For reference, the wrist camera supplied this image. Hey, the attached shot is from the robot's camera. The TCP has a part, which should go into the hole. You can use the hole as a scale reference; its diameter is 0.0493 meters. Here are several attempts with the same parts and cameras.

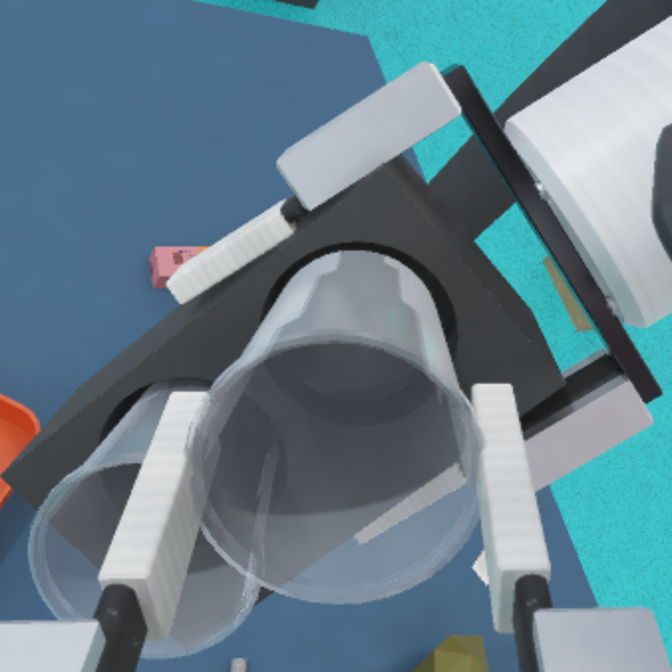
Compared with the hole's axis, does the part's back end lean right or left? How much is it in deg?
0.0°
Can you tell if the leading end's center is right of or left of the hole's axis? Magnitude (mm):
left, 0.8 mm
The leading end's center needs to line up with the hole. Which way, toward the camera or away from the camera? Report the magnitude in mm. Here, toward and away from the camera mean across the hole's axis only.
away, 3.4 mm
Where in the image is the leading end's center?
(356, 328)
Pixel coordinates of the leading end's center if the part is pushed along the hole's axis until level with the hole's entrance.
(357, 323)

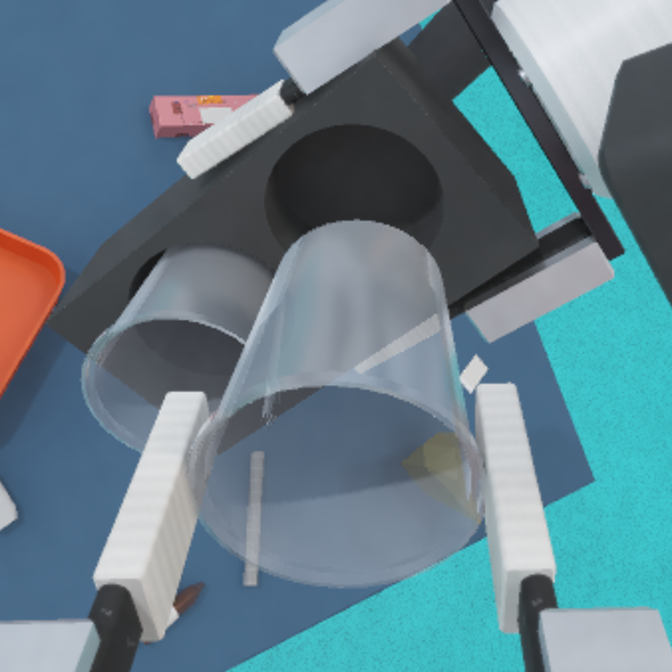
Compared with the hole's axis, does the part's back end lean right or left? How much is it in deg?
left, 1.2°
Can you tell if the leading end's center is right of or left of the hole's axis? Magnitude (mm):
right, 3.2 mm
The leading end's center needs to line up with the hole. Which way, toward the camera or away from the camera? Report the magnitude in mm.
toward, 5.5 mm
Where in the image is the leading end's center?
(359, 292)
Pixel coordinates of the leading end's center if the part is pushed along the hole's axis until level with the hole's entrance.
(364, 225)

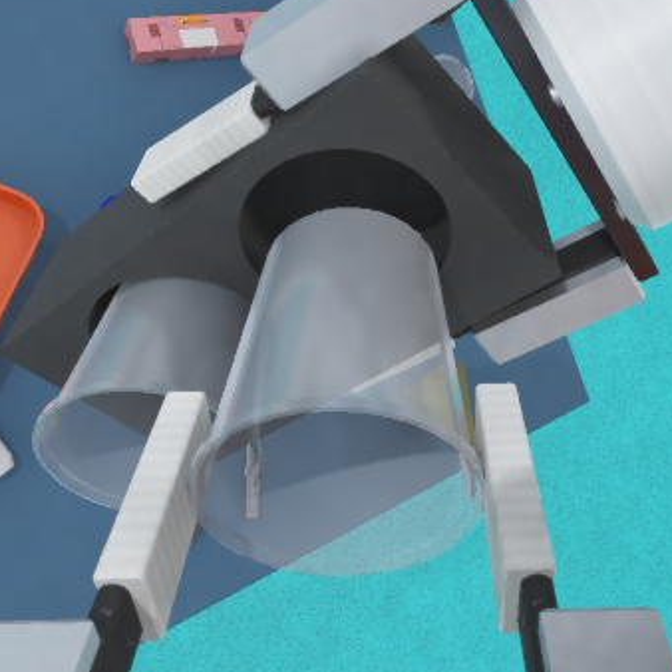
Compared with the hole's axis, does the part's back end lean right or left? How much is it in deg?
right, 0.2°
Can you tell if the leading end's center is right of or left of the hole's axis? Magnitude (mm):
right, 2.0 mm
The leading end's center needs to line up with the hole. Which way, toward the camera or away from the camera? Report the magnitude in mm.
toward, 8.1 mm
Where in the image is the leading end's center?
(351, 275)
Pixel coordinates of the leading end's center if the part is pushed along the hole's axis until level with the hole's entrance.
(352, 263)

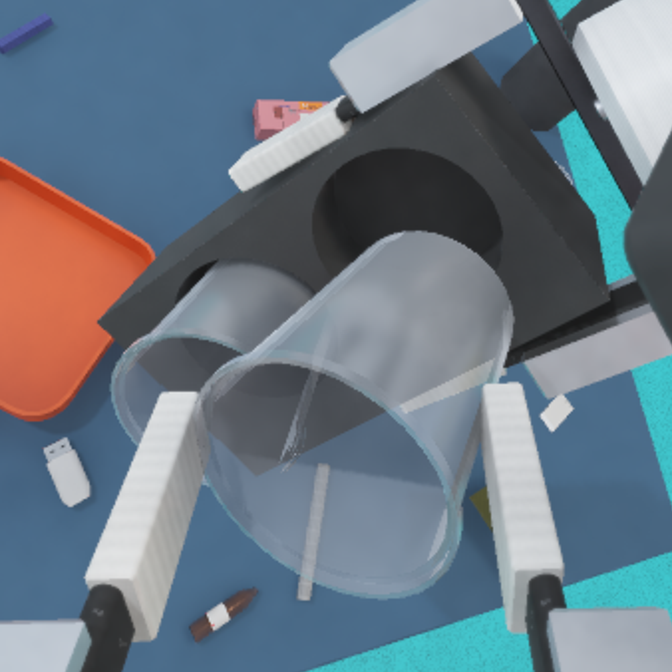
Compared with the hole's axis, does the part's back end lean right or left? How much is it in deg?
left, 12.5°
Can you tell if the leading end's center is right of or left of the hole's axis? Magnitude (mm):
right, 10.3 mm
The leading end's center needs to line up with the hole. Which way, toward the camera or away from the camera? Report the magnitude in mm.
toward, 6.1 mm
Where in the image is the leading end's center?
(429, 307)
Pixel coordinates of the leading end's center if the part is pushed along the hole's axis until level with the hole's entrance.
(438, 267)

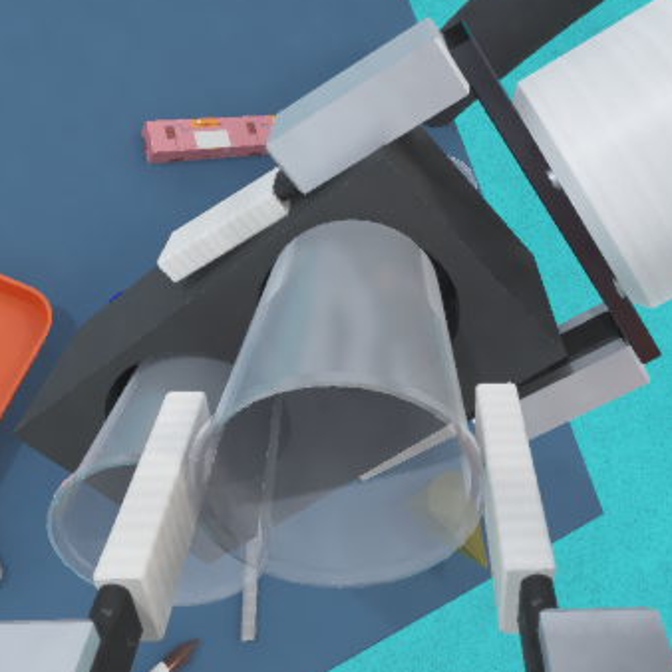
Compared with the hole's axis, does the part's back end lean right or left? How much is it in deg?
0.0°
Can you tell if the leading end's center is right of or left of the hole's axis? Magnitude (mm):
left, 1.5 mm
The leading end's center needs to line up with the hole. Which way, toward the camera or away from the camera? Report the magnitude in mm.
away, 7.2 mm
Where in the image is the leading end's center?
(354, 292)
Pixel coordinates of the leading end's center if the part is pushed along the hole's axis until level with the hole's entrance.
(354, 291)

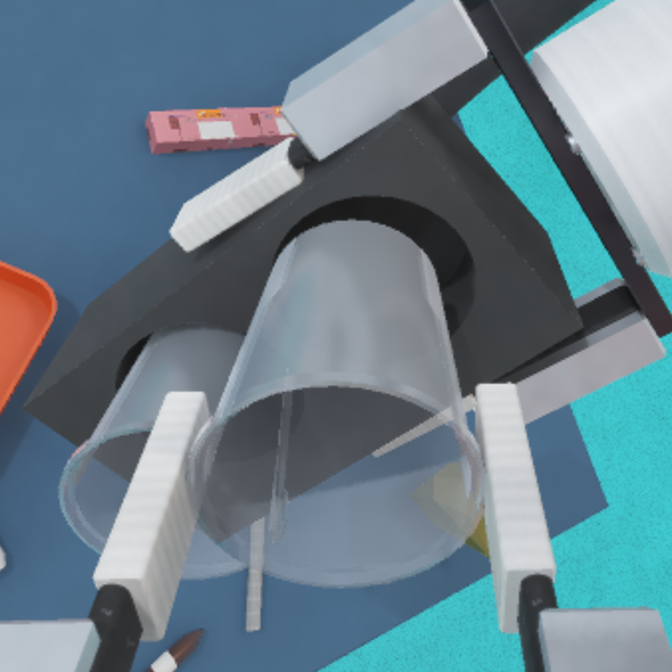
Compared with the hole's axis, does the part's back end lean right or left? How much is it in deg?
0.0°
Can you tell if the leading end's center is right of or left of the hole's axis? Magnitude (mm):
left, 4.5 mm
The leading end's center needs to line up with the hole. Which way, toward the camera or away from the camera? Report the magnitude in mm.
toward, 0.8 mm
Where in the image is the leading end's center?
(354, 292)
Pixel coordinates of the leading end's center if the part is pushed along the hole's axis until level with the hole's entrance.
(354, 287)

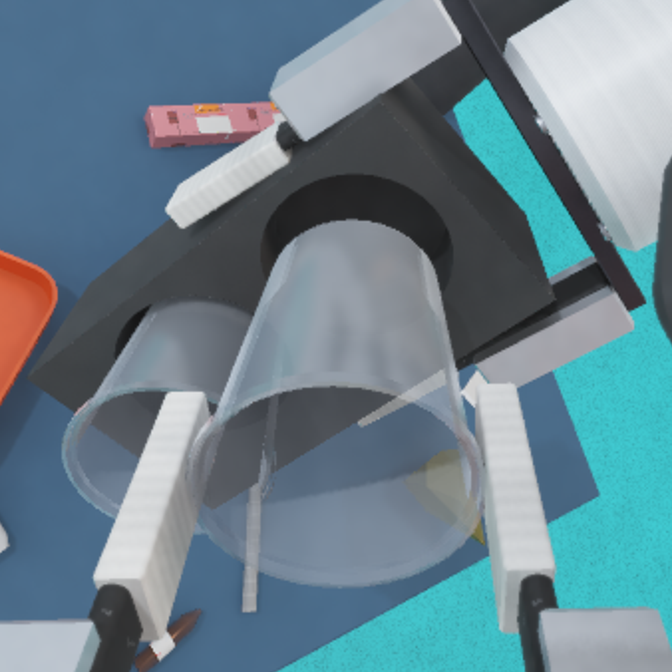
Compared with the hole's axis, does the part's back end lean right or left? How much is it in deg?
0.0°
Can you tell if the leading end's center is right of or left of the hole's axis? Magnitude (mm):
0.0 mm
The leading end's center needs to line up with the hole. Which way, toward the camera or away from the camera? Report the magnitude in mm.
0.0 mm
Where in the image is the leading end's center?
(354, 292)
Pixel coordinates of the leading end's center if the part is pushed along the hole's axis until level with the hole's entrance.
(357, 260)

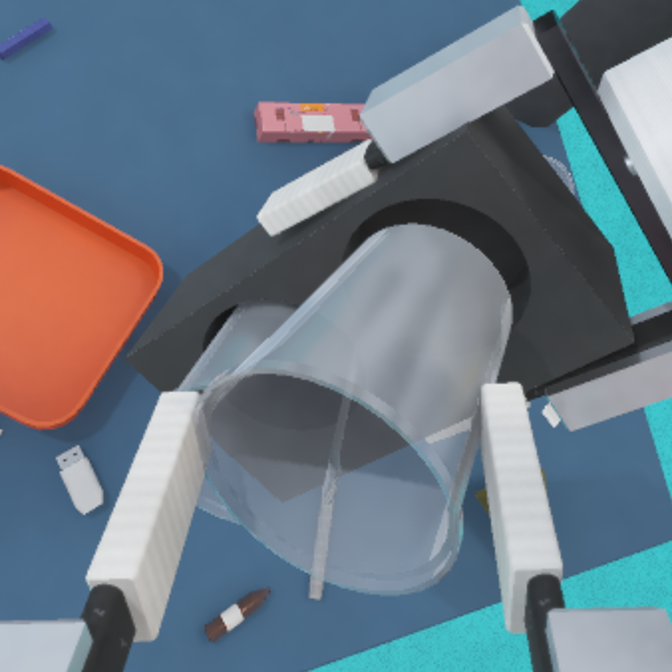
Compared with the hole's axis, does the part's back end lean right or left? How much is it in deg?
left, 12.5°
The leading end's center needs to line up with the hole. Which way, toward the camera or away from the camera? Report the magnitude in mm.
away, 6.8 mm
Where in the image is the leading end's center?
(428, 299)
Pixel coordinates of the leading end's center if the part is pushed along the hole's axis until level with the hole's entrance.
(435, 260)
